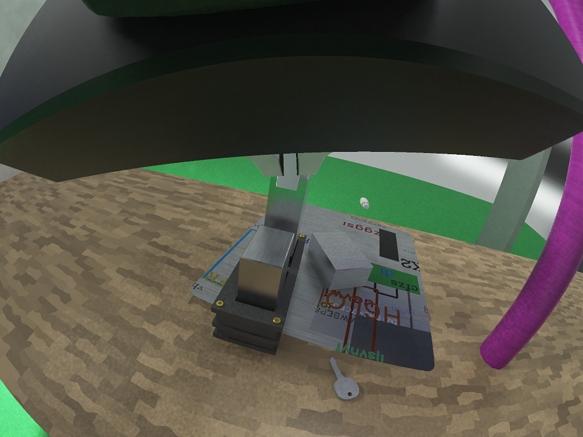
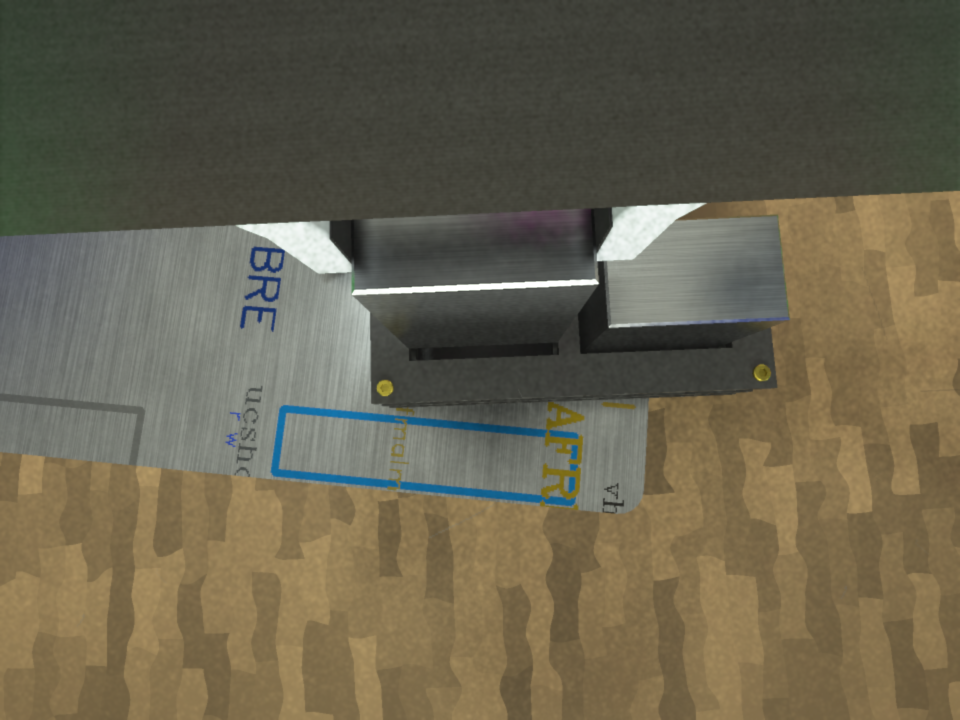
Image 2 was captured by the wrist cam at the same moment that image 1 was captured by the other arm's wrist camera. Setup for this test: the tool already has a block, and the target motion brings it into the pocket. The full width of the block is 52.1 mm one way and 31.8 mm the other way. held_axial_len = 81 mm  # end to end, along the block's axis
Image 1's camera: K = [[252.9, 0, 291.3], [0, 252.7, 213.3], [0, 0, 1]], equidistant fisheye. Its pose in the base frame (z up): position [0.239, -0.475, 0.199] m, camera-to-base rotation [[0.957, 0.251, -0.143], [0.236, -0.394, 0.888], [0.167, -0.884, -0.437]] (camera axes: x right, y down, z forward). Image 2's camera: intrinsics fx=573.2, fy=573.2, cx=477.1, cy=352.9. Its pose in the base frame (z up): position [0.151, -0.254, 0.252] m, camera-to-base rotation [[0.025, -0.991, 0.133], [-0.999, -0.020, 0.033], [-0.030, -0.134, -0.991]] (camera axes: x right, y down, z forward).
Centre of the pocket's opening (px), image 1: [279, 248]
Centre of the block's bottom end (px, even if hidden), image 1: [281, 240]
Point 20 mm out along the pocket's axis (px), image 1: [281, 233]
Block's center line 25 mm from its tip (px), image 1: [285, 220]
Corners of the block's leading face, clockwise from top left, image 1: [273, 226], [299, 232], [291, 256], [261, 249]
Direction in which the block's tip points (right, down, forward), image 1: [-0.17, 0.88, 0.44]
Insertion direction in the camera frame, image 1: [-0.17, 0.88, 0.44]
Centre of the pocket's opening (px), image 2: [482, 311]
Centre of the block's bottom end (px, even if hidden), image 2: [481, 301]
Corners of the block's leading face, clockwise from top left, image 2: [409, 263], [550, 256], [555, 340], [410, 346]
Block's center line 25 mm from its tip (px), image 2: [479, 283]
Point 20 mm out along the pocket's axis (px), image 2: [480, 299]
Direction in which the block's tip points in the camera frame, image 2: [0.03, 0.13, 0.99]
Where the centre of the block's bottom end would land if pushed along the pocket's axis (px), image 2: [481, 308]
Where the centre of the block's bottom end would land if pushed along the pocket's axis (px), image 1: [280, 248]
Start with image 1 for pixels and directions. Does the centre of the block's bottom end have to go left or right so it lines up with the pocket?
Left
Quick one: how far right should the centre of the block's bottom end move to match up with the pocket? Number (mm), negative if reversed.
-1.2
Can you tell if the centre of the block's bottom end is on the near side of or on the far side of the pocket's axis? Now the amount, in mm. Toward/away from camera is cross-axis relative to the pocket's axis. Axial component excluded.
Near side, 0.1 mm
